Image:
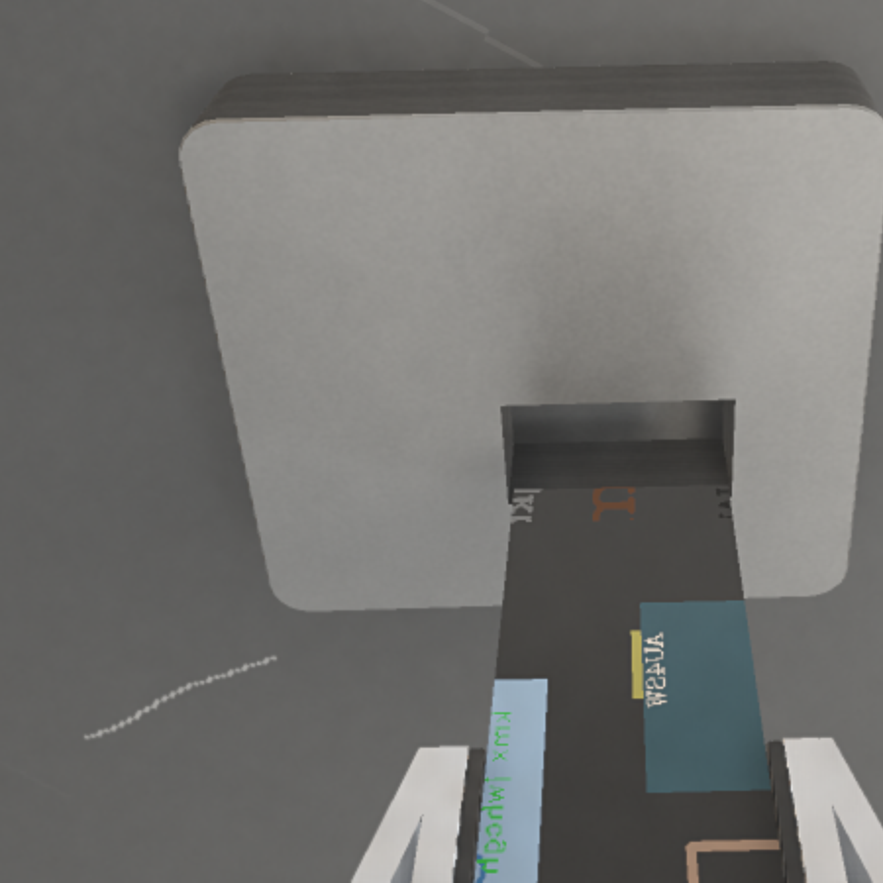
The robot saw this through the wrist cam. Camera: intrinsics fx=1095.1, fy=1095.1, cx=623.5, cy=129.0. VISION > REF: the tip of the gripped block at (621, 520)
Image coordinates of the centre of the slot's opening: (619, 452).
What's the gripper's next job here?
It's lined up and straight, so guide it straight in.
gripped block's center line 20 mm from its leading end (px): (624, 677)
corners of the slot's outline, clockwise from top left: (500, 405), (735, 399), (731, 497), (508, 504)
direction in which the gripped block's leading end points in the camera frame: [-0.02, -0.43, 0.90]
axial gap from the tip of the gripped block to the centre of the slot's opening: 9.5 mm
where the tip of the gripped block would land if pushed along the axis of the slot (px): (619, 461)
